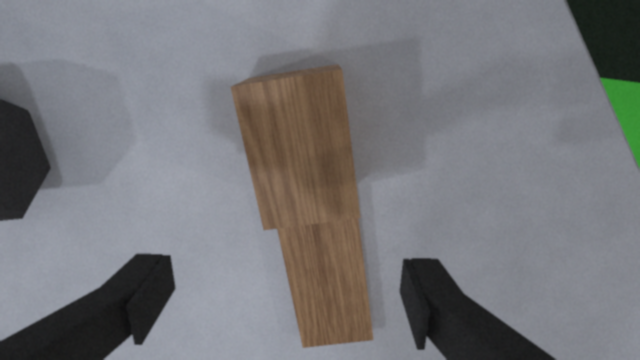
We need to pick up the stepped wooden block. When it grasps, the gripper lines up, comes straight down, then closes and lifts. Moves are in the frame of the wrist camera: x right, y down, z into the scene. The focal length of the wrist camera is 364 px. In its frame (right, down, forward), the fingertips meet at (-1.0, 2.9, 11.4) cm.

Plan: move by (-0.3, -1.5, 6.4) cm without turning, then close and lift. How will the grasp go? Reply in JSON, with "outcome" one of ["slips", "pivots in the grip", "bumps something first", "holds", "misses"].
{"outcome": "holds"}

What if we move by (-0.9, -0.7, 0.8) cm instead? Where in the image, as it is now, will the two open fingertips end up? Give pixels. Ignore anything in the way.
(155, 245) and (367, 249)

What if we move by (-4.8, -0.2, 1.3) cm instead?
(51, 256) and (255, 259)

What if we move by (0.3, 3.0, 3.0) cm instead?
(213, 326) and (392, 329)

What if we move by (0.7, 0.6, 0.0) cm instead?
(196, 291) and (423, 295)
